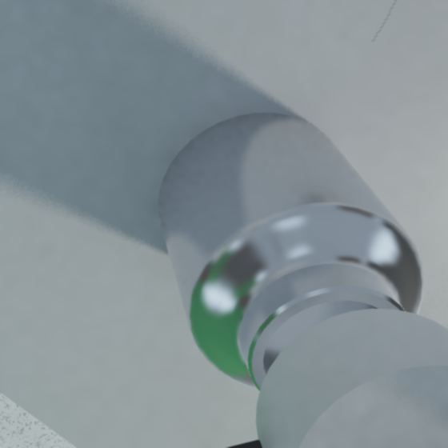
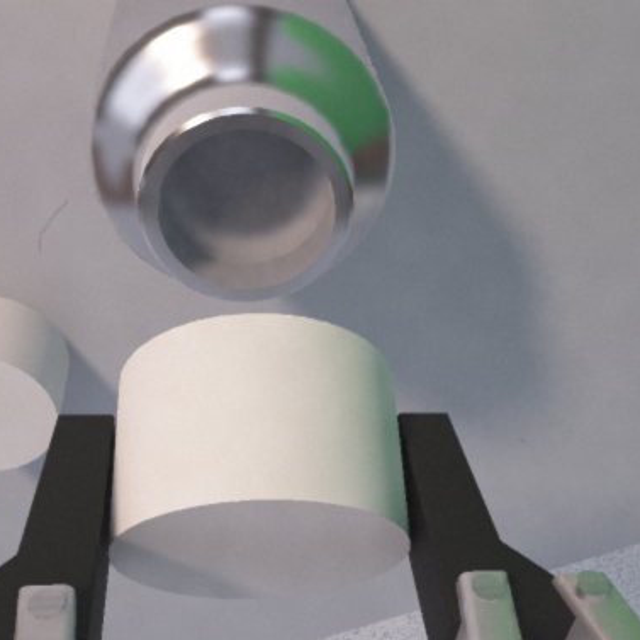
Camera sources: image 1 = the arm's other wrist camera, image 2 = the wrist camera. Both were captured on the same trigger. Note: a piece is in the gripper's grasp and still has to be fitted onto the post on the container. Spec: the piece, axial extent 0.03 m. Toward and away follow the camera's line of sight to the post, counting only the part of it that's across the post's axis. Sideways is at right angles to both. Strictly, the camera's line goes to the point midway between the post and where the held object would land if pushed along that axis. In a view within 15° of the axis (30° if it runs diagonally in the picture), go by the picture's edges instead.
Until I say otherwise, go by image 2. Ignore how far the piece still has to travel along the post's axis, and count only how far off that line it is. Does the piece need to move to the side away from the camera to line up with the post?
No
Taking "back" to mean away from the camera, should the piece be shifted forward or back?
forward
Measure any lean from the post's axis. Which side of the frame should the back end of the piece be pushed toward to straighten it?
Right
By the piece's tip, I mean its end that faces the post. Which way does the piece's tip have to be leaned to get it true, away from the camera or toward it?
Away
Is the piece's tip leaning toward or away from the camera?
It's leaning toward the camera.
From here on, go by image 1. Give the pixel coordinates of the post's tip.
(330, 354)
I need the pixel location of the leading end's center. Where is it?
(372, 417)
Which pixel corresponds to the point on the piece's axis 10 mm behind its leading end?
(389, 440)
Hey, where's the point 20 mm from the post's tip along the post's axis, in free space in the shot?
(359, 410)
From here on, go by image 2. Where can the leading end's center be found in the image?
(258, 389)
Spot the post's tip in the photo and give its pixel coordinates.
(247, 214)
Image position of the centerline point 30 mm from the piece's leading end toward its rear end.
(261, 554)
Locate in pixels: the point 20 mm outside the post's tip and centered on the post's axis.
(251, 270)
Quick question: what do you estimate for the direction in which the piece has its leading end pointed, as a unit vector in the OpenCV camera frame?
[-0.06, -0.88, 0.47]
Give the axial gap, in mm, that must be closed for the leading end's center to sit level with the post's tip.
35.5 mm
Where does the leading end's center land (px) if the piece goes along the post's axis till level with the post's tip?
(250, 278)
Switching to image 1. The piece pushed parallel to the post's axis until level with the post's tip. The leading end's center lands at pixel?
(317, 312)
